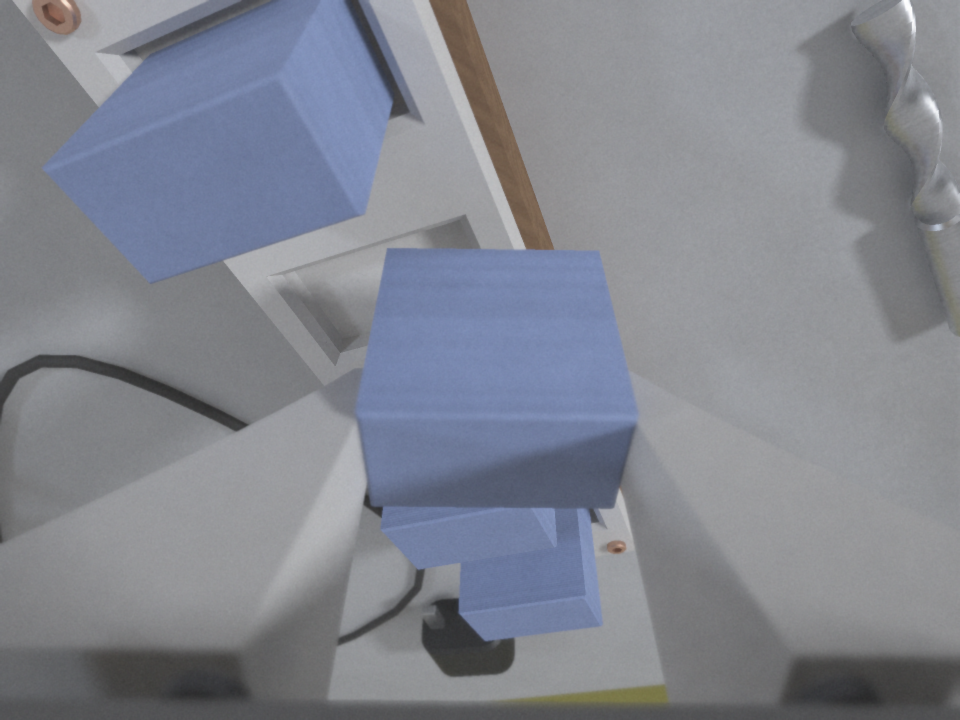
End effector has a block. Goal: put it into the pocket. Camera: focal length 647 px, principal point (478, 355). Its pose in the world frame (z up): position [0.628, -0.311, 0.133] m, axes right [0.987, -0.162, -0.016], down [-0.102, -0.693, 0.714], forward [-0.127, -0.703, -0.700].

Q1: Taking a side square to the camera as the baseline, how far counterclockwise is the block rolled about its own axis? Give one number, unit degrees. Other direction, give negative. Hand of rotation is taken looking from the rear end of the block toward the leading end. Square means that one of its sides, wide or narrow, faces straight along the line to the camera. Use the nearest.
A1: -2.4

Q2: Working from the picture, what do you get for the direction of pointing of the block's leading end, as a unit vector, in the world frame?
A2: [-0.02, -0.05, -1.00]

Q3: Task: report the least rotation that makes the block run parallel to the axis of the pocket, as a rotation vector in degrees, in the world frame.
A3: [3, -1, 0]

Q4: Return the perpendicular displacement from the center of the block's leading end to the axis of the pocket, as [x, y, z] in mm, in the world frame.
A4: [-22.3, -11.0, 0.0]

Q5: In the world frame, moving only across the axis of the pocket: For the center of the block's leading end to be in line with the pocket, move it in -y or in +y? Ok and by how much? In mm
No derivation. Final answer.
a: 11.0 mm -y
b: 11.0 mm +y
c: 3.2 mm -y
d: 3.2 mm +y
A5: a
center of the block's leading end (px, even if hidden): (491, 295)

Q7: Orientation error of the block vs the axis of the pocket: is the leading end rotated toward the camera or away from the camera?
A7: away
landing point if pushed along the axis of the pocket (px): (491, 242)
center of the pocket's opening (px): (393, 299)

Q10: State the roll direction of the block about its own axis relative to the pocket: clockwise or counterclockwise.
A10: clockwise

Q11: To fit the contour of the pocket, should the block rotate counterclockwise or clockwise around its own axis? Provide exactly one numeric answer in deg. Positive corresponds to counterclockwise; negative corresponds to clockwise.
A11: 21.2

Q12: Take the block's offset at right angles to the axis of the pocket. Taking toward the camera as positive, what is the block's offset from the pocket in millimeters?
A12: 16.7 mm
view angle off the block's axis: 37.0°
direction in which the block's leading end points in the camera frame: [0.00, -0.67, 0.74]
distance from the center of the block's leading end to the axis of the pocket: 24.9 mm
